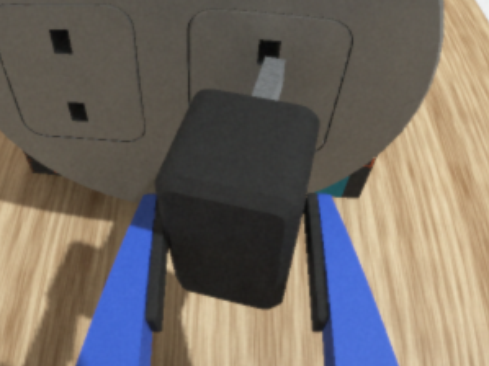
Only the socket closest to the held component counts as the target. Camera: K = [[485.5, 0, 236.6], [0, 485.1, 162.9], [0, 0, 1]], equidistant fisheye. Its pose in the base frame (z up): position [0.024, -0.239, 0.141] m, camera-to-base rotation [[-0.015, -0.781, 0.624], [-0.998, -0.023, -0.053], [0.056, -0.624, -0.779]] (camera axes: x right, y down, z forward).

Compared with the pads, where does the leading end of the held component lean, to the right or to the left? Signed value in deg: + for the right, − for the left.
+15
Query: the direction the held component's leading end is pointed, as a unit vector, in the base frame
[0.96, -0.27, 0.00]
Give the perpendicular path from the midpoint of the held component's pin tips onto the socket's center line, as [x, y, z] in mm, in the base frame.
[0.1, 2.0, 0.6]
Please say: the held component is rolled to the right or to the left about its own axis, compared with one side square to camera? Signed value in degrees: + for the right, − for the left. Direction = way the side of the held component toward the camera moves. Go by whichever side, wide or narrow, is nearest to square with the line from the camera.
-9
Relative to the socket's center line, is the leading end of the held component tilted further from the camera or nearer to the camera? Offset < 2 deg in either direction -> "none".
none
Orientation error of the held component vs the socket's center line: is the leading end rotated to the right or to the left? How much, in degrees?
12 deg right
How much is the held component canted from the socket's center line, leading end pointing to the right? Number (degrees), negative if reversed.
+12
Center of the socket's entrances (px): (263, 91)
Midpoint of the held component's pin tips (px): (272, 107)
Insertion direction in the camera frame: [0.05, -0.78, 0.63]
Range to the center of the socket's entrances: 11.0 cm
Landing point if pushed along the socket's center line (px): (272, 93)
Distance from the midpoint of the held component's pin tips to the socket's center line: 2.0 mm
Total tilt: 12 deg
